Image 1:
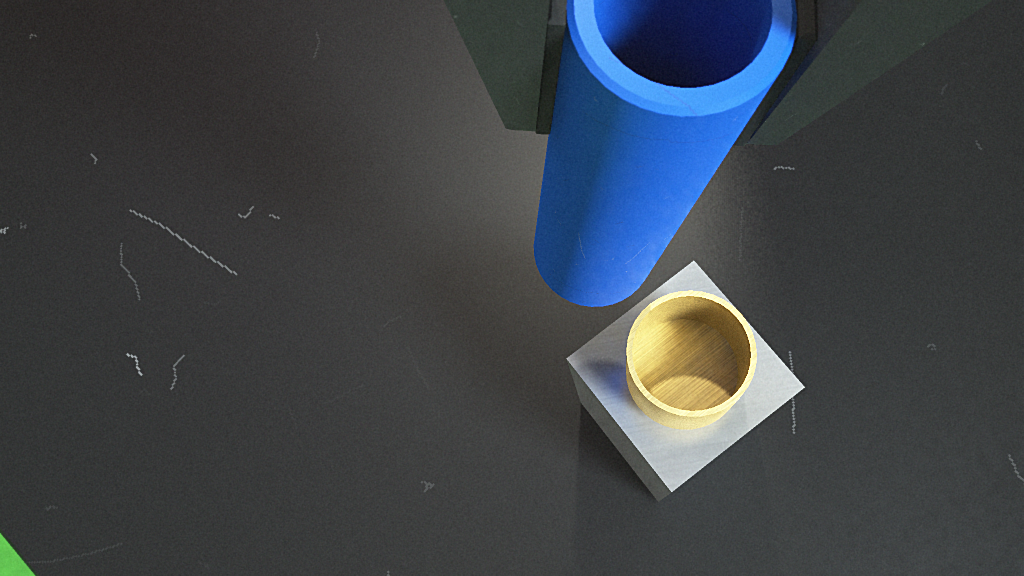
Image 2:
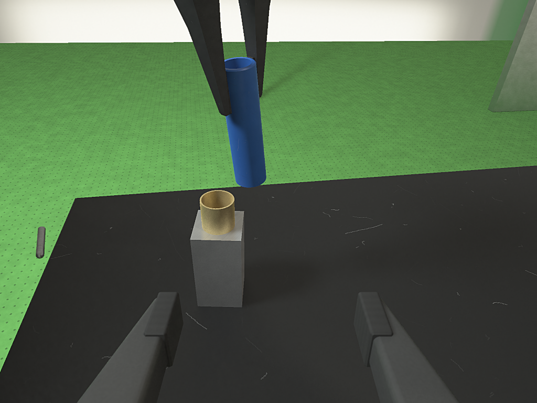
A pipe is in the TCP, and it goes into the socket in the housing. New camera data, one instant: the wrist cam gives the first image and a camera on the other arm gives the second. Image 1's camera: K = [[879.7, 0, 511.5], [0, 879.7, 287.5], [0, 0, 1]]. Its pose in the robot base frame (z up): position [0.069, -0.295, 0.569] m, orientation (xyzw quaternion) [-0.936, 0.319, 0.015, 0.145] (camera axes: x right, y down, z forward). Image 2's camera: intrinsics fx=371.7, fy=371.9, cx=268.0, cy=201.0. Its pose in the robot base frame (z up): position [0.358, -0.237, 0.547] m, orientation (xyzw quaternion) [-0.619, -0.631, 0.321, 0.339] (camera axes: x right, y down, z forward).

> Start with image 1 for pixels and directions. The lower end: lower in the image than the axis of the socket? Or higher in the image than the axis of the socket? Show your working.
Lower end at (593, 248), socket at (691, 352)
Gap along the axis ≈ 18.3 mm
Pushed straight in, it lands at (595, 272)
Its miss has a component of 82.3 px toward the top of the picture
Scale that way ≈ 4.32 px/mm
Offset = 82.3 / 4.32 = 19.1 mm
So: Higher

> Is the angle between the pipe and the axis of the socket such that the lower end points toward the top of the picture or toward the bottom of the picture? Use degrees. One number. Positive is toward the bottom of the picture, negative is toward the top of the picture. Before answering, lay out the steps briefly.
Lower end at (593, 248)
50 mm back along its center line: (627, 156)
If it were straight, that would be at (583, 150)
The difference has a component of 7.4 px toward the bottom of the picture
At about 5.99 px/mm, that's 7.4 / 5.99 = 1.2 mm
Its tail end leans asin(1.2 / 50) = 1° that way, so its lower end points toward the top of the picture
So: -1

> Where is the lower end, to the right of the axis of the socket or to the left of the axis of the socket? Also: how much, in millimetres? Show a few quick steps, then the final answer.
Lower end at (593, 248), socket at (691, 352)
Gap along the axis ≈ 18.3 mm
Pushed straight in, it lands at (595, 272)
Its miss has a component of 91.8 px to the left
Scale that way ≈ 4.49 px/mm
Offset = 91.8 / 4.49 = 20.4 mm
So: 20.4 mm left

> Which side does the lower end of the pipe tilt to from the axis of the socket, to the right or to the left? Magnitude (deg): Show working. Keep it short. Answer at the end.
Lower end at (593, 248)
50 mm back along its center line: (627, 156)
If it were straight, that would be at (583, 150)
The difference has a component of 44.0 px to the right
At about 6.51 px/mm, that's 44.0 / 6.51 = 6.8 mm
Its tail end leans asin(6.8 / 50) = 8° that way, so its lower end points to the left
So: 8 degrees left

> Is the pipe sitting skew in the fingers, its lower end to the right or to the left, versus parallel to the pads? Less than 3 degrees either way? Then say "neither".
neither
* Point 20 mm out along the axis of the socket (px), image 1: (698, 333)
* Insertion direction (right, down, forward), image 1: [0.12, 0.26, 0.96]
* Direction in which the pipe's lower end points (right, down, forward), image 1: [-0.02, 0.24, 0.97]
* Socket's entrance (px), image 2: (217, 199)
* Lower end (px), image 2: (250, 178)
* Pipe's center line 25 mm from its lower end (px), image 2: (247, 151)
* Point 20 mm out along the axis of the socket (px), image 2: (215, 178)
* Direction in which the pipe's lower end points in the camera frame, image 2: [0.07, 0.77, 0.64]
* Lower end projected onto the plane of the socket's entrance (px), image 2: (250, 196)
